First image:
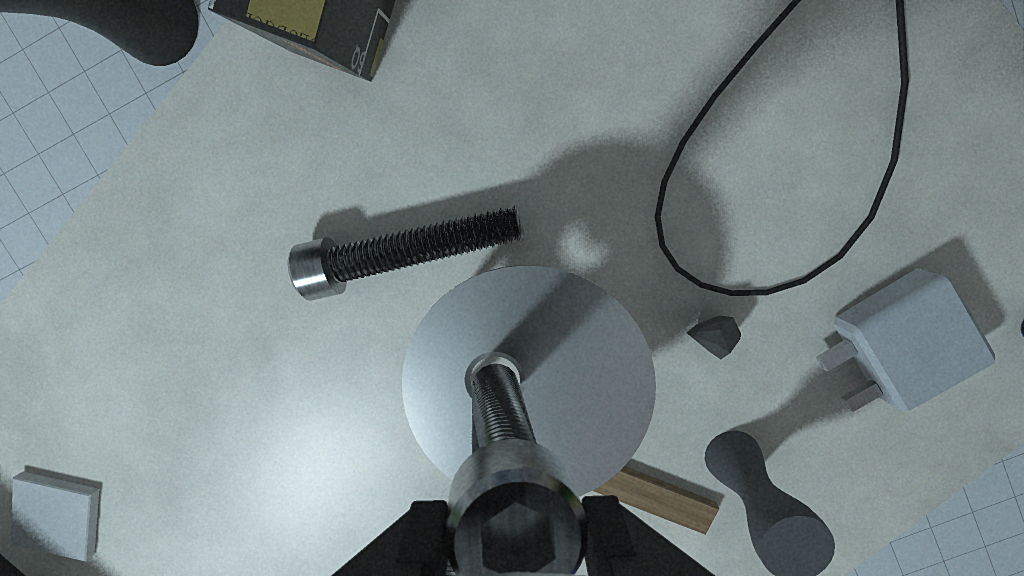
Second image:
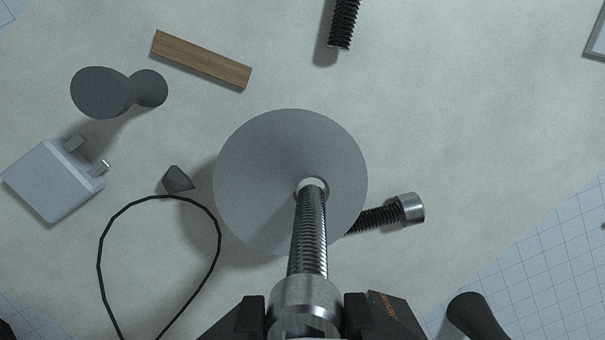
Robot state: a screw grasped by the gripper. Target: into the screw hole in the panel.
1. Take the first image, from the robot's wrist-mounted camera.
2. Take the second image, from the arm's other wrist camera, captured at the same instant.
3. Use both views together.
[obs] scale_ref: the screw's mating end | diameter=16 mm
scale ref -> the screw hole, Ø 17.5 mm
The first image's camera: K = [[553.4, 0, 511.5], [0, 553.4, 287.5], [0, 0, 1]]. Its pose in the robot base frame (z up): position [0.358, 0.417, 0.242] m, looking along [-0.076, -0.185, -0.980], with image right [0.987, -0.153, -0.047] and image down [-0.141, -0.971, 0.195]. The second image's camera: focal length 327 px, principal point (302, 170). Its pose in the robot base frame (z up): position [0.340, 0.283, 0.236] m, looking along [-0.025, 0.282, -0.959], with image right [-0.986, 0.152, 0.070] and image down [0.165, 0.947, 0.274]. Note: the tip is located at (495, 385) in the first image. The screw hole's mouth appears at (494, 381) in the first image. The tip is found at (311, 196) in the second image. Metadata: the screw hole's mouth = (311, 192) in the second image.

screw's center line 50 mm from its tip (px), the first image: (503, 439)
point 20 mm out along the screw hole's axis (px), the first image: (490, 403)
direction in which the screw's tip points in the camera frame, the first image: [-0.07, -0.10, 0.99]
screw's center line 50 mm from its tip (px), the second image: (308, 247)
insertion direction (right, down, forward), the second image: [-0.07, -0.27, 0.96]
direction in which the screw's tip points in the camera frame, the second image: [0.05, -0.36, 0.93]
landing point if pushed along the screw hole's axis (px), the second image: (310, 193)
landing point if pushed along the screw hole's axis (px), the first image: (496, 379)

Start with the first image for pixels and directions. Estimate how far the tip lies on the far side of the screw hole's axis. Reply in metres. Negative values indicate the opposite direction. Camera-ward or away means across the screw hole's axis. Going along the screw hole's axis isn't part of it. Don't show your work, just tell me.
-0.0005

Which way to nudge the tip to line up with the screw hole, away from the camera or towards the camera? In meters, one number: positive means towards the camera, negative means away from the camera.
-0.0005

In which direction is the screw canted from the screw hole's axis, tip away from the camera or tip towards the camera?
away

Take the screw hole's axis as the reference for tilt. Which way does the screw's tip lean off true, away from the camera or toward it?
Away

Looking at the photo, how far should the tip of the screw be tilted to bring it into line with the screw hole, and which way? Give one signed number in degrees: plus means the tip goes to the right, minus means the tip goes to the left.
5°
